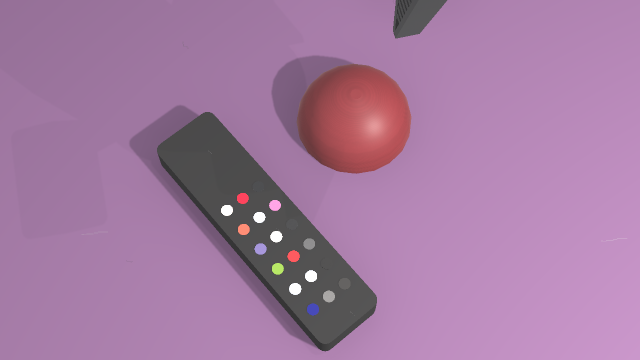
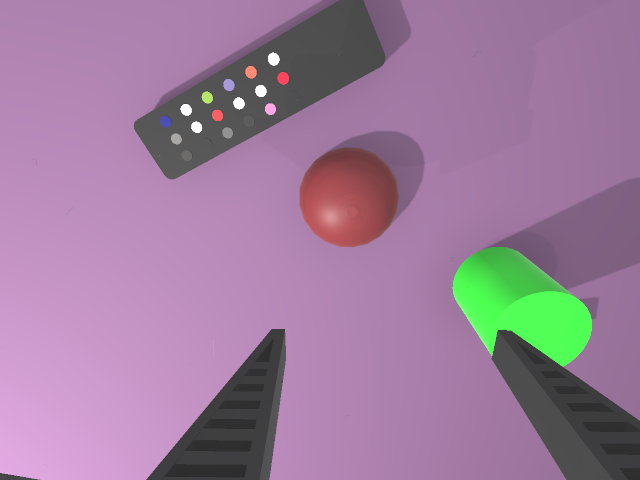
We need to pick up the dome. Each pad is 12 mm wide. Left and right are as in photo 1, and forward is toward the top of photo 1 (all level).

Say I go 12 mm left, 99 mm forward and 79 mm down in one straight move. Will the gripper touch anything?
No
